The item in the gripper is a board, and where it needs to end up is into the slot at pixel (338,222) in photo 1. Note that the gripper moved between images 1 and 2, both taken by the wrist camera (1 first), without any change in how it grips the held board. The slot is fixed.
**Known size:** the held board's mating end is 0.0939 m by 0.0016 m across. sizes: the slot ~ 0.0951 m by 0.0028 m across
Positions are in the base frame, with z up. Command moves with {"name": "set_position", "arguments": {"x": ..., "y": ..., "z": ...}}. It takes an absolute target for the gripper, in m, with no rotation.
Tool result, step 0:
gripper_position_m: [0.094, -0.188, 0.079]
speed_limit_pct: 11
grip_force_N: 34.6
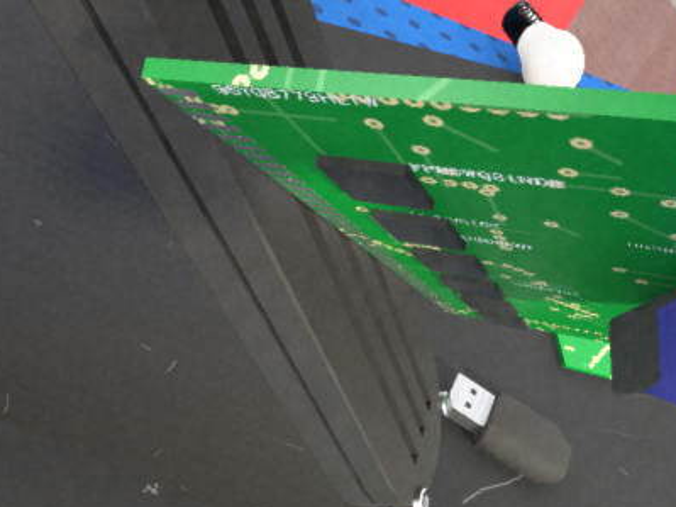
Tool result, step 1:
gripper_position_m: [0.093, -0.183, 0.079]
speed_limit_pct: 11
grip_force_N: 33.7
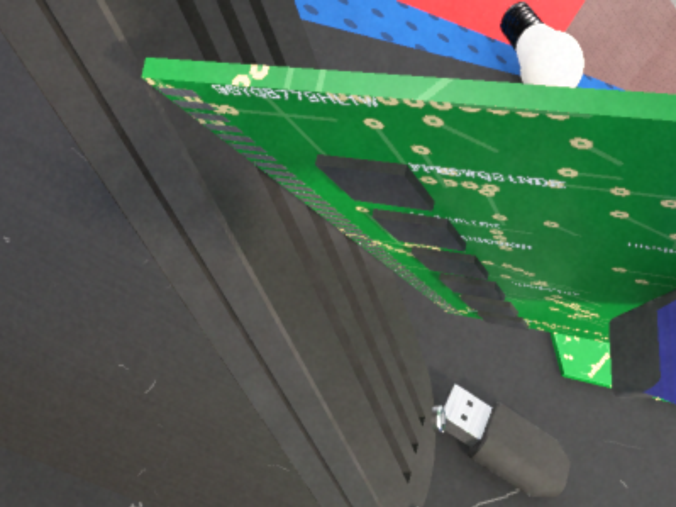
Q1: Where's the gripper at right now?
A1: [0.093, -0.183, 0.079]
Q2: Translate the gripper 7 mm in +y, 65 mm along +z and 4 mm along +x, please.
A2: {"name": "set_position", "arguments": {"x": 0.097, "y": -0.176, "z": 0.144}}
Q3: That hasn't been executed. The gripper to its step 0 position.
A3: {"name": "set_position", "arguments": {"x": 0.094, "y": -0.188, "z": 0.079}}
